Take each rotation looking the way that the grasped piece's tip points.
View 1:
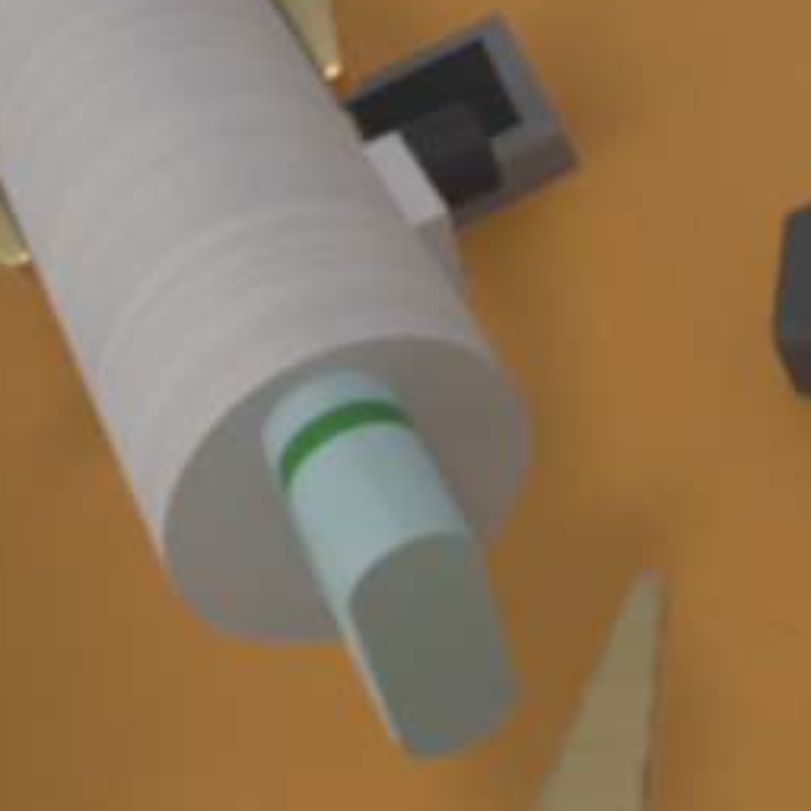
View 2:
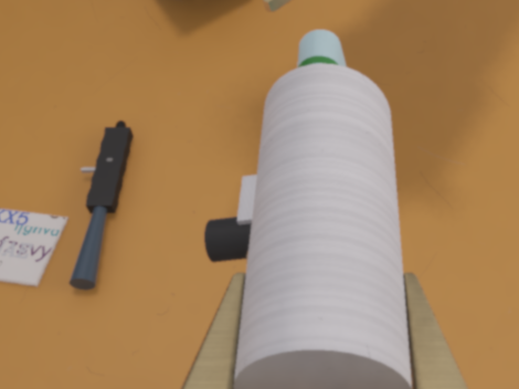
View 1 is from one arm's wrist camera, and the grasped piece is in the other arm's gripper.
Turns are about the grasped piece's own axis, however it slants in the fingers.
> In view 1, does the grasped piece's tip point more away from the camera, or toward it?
Toward
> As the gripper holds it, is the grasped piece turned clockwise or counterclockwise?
Counterclockwise
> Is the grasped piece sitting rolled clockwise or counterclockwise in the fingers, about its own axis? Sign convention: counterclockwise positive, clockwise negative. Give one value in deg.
12
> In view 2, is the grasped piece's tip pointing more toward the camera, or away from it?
Away
